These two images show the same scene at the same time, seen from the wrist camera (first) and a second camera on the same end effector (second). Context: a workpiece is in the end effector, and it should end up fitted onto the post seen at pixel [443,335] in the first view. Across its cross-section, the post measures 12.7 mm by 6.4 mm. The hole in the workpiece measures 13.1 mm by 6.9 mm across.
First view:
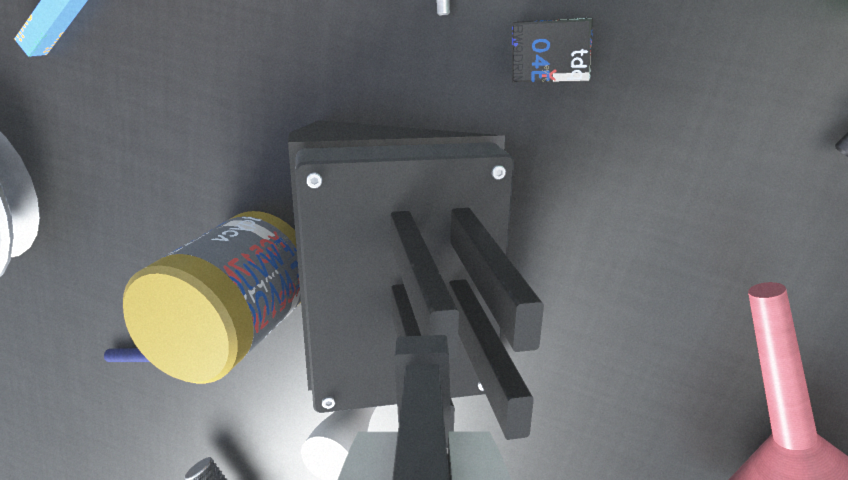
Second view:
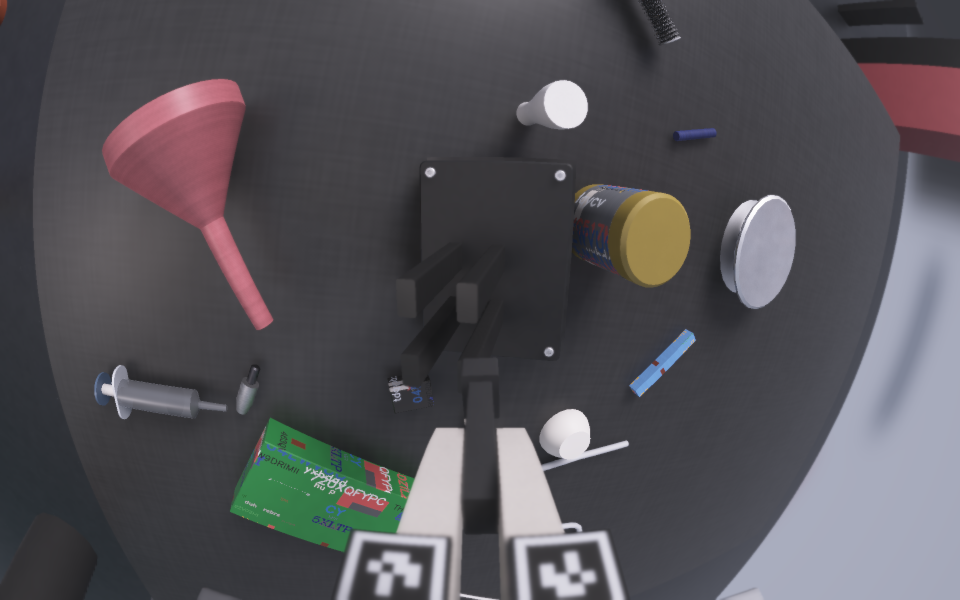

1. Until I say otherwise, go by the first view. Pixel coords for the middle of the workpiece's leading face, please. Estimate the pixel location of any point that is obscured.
(423, 371)
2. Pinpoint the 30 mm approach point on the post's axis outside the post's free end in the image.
(481, 428)
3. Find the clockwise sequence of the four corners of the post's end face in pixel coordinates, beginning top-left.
(430, 311), (459, 309), (457, 358), (429, 361)
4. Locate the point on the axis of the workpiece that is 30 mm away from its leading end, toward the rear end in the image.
(423, 461)
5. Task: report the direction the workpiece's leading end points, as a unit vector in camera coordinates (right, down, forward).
[0.00, -0.26, 0.97]
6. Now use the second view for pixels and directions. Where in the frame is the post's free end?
(467, 378)
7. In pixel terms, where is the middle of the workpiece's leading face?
(480, 380)
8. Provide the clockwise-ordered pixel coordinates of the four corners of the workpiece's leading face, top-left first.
(461, 358), (497, 356), (498, 399), (465, 401)
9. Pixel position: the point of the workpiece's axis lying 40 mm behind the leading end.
(481, 486)
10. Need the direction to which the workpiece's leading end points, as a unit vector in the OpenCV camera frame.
[0.00, -0.45, 0.89]
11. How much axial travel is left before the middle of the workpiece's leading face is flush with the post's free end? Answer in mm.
6.9 mm
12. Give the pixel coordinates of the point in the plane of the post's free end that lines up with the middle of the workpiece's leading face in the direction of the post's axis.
(484, 369)
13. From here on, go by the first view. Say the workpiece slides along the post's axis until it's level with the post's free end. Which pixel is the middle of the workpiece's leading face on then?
(417, 353)
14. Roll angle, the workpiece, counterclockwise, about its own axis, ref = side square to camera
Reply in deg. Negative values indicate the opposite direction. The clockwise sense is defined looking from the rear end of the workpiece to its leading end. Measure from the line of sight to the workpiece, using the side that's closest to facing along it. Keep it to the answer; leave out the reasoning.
3
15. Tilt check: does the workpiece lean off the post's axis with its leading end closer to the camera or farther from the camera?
farther
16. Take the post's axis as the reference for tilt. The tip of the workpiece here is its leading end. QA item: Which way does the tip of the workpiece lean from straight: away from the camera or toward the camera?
The tip leans 11° away from the camera.
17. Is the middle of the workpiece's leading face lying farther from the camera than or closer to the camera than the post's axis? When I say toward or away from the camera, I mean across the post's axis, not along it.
farther
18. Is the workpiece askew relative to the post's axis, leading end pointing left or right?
right
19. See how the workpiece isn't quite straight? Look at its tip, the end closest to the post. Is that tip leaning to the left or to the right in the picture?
Right
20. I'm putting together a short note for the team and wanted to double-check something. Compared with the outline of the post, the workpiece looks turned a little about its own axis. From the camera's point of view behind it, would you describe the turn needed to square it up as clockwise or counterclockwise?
Clockwise
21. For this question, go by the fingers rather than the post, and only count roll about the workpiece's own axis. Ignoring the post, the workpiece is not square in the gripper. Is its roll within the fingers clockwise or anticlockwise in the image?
Anticlockwise
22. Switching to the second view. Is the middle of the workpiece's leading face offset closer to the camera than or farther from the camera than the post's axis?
closer
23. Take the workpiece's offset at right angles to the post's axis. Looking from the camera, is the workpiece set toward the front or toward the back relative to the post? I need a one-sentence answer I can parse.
It is set toward the front.
